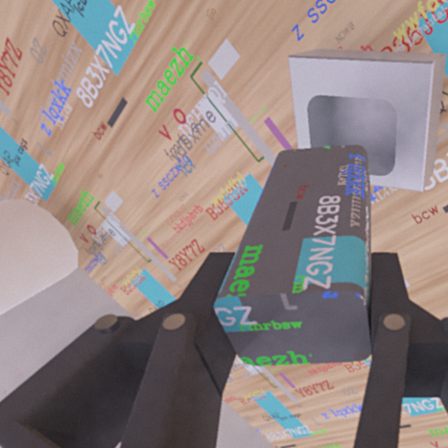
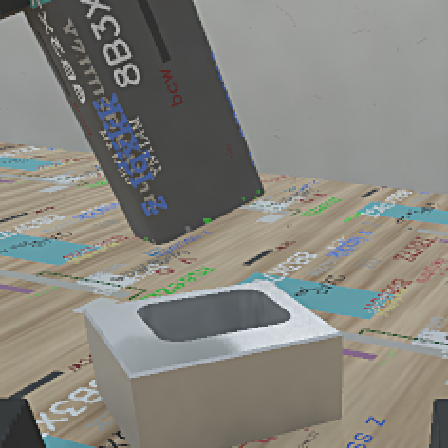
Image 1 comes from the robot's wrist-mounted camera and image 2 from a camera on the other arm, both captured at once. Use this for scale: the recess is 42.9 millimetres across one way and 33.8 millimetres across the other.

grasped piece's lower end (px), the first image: [325, 179]
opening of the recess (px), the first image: [351, 137]
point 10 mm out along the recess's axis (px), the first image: [343, 143]
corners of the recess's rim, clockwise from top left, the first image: [305, 93], [397, 100], [394, 177], [312, 167]
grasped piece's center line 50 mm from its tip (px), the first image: [312, 253]
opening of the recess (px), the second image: [214, 313]
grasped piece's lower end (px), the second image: [199, 213]
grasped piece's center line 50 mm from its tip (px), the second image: [120, 33]
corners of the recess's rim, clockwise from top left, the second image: [131, 306], [255, 286], [299, 320], [164, 345]
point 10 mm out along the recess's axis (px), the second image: [211, 282]
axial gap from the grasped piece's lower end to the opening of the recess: 28.1 mm
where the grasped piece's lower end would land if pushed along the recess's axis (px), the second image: [206, 302]
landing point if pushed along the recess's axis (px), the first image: [349, 158]

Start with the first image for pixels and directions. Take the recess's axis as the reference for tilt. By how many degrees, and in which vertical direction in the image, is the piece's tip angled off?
6° up

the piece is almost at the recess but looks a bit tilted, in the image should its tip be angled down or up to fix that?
its tip should be angled down.

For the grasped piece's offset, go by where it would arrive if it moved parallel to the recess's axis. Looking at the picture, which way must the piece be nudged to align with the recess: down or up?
Up

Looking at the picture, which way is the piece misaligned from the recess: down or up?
Down

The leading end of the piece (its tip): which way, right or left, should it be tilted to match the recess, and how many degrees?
Right, 18°

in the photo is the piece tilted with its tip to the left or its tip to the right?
left

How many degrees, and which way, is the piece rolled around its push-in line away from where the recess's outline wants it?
3° counterclockwise.

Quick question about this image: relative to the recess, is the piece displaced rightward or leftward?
It's displaced leftward.

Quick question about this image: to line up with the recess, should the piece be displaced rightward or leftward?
It should be displaced rightward.

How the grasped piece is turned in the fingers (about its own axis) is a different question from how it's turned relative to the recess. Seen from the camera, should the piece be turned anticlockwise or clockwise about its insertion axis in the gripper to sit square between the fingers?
Clockwise

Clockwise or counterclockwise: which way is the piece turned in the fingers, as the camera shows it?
counterclockwise
